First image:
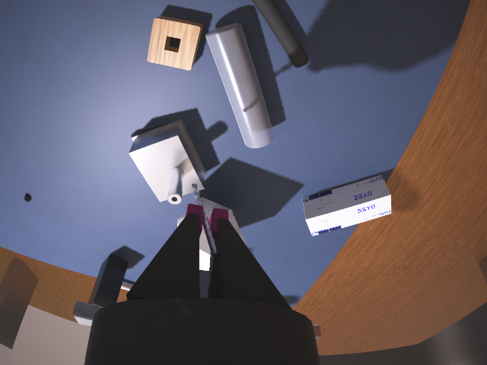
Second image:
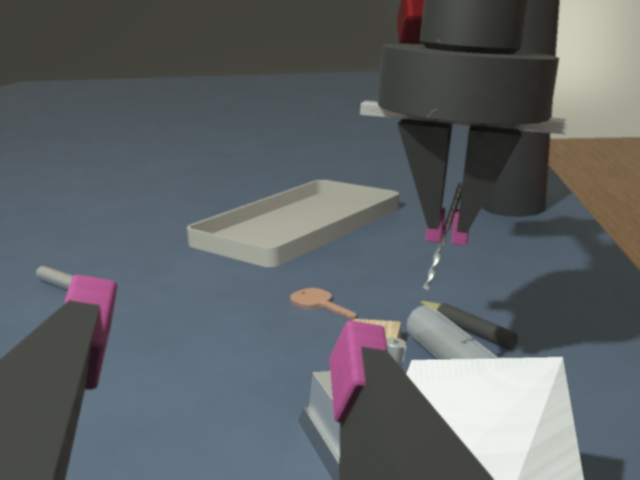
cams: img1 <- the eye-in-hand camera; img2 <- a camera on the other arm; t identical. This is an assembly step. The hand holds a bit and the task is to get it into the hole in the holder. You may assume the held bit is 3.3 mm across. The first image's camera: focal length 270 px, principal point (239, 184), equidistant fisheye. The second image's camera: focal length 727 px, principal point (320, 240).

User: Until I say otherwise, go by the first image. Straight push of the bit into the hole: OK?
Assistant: Not yet. Swing the bit's tail end 10° to the left and 8° further from the camera, pivoting on its leading end. Move the bit 11.8 mm to the left and 29.7 mm further from the camera. Then push it straight in.
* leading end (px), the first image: (194, 184)
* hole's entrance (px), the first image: (174, 199)
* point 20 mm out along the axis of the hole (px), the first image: (172, 220)
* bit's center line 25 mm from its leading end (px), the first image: (202, 211)
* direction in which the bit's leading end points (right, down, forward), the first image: [-0.29, -0.53, 0.79]
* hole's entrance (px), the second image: (395, 341)
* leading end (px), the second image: (426, 288)
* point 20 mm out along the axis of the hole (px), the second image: (401, 302)
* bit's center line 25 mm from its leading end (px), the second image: (442, 241)
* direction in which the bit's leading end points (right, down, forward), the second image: [-0.29, 0.94, 0.16]
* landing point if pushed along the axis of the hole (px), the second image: (420, 322)
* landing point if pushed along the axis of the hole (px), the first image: (195, 166)
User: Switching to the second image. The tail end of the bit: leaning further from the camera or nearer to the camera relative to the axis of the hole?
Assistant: further
